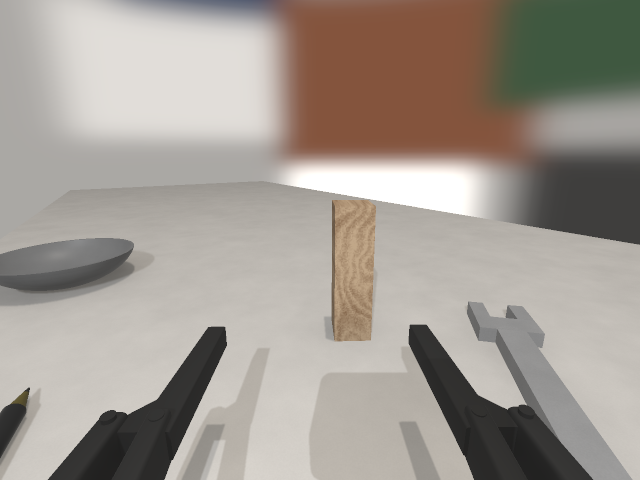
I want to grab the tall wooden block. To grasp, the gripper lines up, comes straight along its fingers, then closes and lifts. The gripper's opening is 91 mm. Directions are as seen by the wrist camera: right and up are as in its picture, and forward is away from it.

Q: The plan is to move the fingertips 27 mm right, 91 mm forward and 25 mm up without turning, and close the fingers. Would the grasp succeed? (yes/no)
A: yes

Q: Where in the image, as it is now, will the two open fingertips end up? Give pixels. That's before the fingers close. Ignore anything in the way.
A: [294, 269] and [411, 267]
